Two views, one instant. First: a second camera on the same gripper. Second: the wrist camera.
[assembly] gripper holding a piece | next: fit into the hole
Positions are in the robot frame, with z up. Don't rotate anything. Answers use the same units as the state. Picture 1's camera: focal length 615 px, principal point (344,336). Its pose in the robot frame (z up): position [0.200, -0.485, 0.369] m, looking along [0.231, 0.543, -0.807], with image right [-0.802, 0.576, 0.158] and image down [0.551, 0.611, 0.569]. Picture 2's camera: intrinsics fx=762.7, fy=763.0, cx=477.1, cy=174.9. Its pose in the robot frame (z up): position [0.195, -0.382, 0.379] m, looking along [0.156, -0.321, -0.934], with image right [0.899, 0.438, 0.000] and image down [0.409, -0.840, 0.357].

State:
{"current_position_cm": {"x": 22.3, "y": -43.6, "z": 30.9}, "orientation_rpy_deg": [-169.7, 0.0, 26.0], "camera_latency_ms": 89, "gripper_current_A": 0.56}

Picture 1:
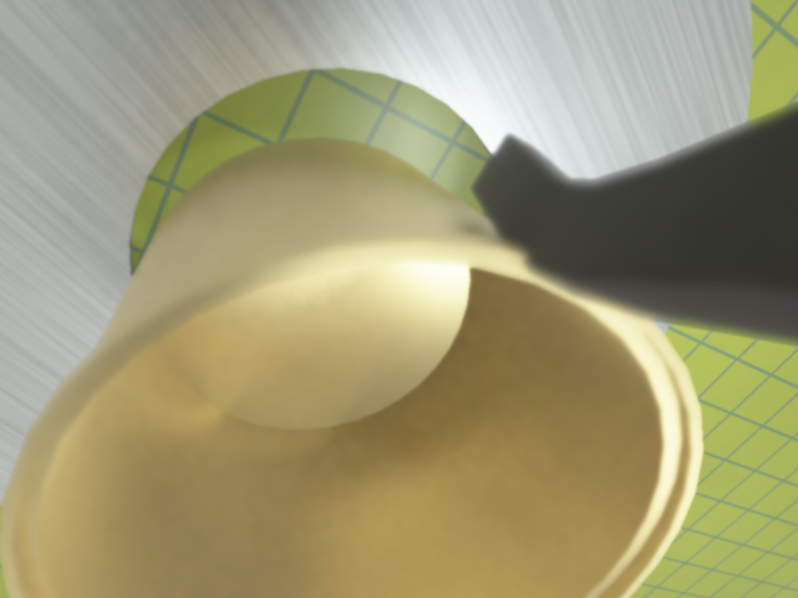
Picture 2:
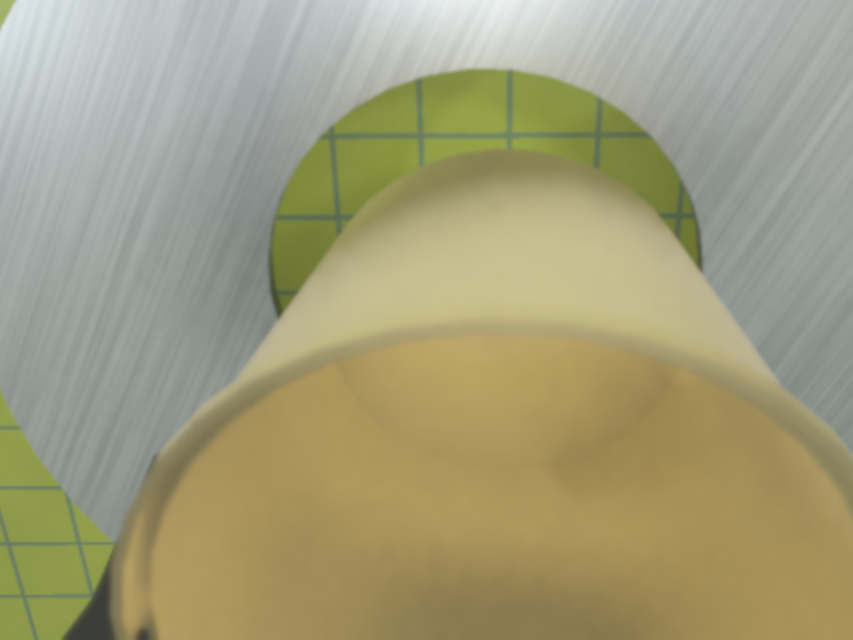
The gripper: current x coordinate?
22.3 cm
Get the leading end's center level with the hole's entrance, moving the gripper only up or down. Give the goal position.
{"x": 22.3, "y": -43.6, "z": 30.1}
